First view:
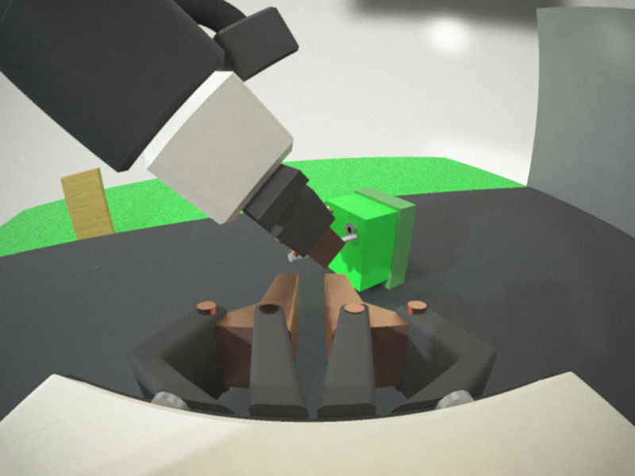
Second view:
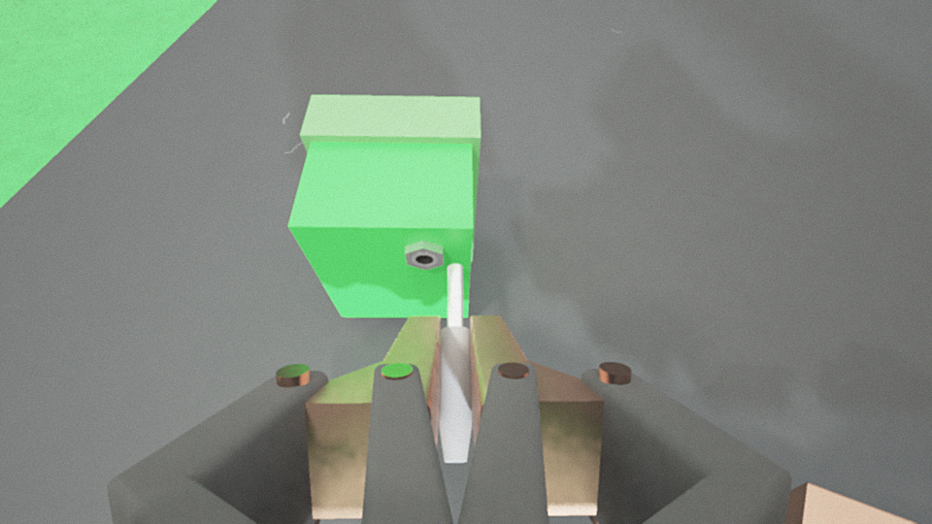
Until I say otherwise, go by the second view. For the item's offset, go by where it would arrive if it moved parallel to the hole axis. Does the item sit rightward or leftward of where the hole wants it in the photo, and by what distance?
Rightward, 8 mm
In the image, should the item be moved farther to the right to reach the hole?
No
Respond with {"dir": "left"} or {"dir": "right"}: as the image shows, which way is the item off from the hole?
{"dir": "right"}
